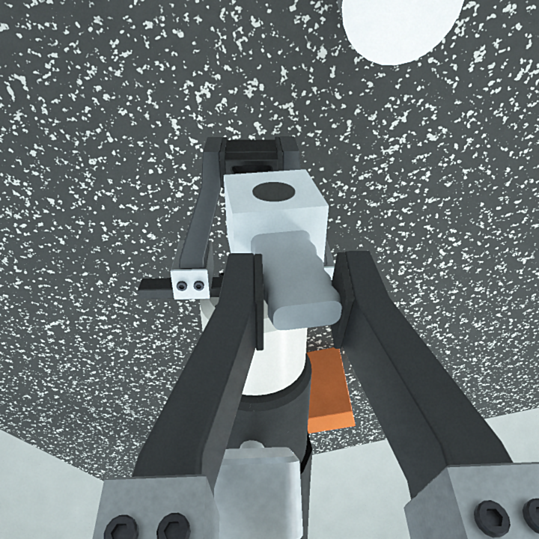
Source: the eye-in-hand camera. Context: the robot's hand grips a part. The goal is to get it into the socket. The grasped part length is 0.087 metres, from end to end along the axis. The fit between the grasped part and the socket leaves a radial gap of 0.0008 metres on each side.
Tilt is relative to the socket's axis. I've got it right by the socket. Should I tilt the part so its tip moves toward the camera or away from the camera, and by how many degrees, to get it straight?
Tip toward the camera, 2°
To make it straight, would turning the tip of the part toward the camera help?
Yes
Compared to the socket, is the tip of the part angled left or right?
Left.
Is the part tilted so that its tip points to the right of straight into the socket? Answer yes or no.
no
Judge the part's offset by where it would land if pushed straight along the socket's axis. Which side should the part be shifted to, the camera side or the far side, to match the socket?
The camera side, 0.7 mm.
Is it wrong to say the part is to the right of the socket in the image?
No
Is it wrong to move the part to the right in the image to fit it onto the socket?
Yes
